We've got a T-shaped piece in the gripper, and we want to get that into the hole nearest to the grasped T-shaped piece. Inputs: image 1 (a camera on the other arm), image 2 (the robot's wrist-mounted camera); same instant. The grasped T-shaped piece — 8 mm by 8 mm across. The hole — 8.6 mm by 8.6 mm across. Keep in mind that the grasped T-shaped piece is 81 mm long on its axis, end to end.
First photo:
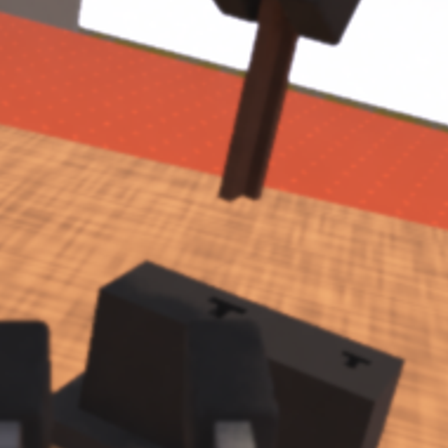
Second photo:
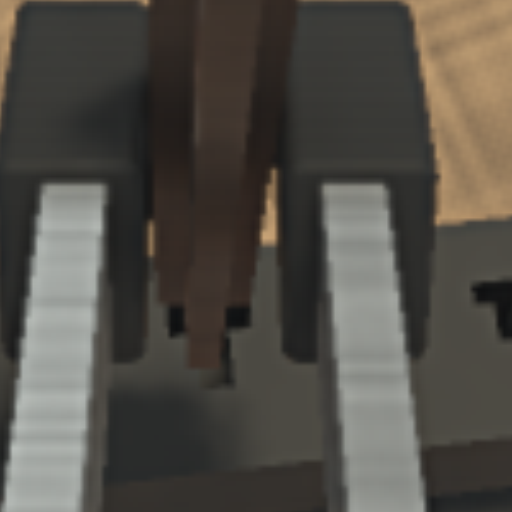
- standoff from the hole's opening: 27 mm
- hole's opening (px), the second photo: [213, 343]
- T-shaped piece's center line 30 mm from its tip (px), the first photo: [267, 48]
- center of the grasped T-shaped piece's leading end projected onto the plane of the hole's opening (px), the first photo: [207, 314]
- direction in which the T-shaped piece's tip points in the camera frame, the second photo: [-0.02, 0.47, 0.88]
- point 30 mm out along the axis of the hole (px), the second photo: [212, 256]
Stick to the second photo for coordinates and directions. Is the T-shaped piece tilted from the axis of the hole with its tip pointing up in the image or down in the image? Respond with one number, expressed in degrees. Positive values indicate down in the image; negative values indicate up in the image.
-1
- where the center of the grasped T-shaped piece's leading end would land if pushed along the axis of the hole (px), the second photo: [204, 391]
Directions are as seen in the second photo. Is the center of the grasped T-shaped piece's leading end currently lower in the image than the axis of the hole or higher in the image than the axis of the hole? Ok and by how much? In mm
lower, 5 mm
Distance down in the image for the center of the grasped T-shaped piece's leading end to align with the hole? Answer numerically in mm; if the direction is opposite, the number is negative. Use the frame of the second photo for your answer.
-5
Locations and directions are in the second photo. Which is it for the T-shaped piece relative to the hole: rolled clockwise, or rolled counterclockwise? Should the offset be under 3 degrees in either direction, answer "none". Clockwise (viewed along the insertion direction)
clockwise
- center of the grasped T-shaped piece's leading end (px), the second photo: [202, 320]
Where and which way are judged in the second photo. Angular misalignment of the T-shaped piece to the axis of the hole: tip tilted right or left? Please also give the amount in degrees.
left, 1 degree
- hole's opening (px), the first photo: [222, 309]
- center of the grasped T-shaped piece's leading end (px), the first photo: [233, 195]
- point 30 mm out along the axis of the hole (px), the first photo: [251, 177]
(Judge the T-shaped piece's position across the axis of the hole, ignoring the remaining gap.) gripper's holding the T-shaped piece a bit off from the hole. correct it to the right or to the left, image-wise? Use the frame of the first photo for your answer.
to the right
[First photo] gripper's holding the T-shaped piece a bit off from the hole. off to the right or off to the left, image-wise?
to the left
